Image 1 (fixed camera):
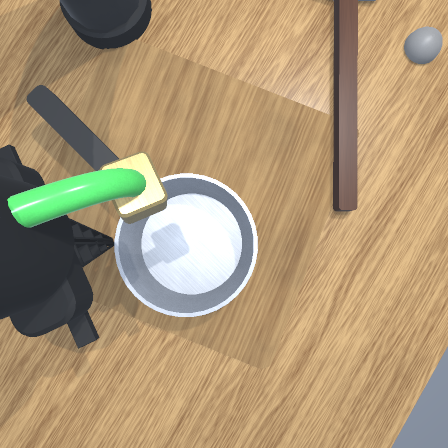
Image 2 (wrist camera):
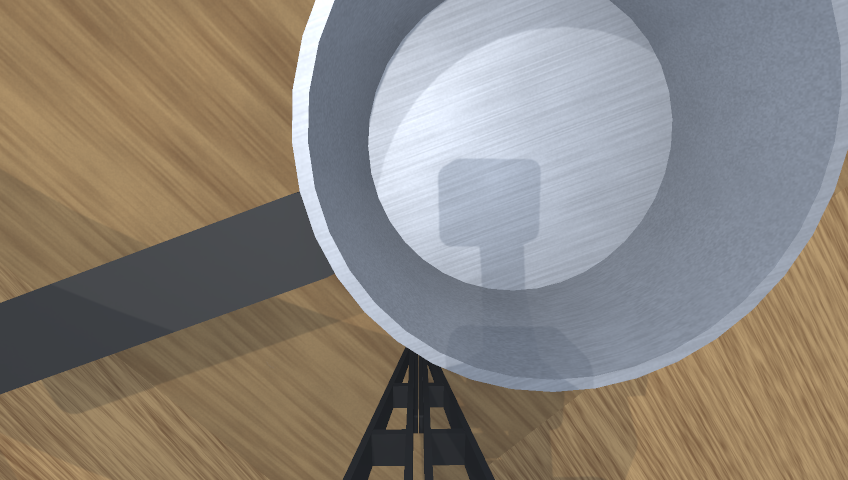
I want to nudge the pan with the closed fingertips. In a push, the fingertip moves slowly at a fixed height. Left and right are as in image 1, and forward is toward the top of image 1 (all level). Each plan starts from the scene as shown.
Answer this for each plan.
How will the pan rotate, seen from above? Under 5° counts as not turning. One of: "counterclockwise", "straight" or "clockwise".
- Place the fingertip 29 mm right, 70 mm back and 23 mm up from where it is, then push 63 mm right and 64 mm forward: counterclockwise
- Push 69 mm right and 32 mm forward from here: clockwise
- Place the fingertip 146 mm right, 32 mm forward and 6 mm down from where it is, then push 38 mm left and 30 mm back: clockwise
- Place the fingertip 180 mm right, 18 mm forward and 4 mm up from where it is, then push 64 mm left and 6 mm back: straight
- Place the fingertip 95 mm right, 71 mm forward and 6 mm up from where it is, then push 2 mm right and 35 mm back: clockwise
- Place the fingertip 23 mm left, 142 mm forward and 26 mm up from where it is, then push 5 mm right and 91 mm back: counterclockwise
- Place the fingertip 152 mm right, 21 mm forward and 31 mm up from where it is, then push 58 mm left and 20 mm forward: counterclockwise
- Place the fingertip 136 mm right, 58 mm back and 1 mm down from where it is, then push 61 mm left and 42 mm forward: clockwise
